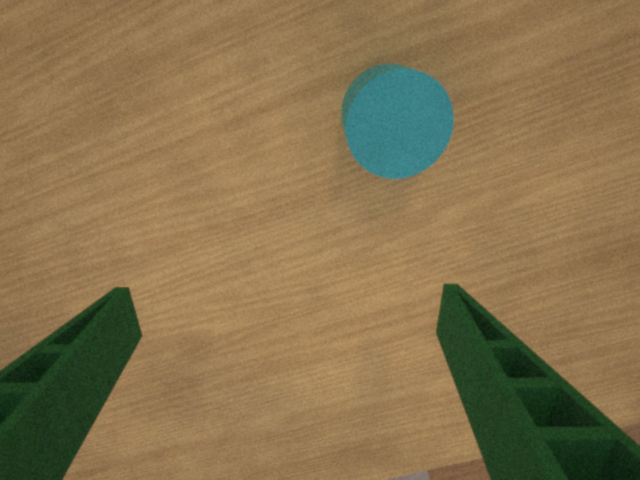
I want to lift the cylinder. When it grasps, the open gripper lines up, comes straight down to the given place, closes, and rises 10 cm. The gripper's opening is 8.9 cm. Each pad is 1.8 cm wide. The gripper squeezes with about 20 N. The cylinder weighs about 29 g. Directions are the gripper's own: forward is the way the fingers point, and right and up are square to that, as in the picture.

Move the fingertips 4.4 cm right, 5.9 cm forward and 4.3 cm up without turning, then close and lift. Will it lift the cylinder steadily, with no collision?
Yes.
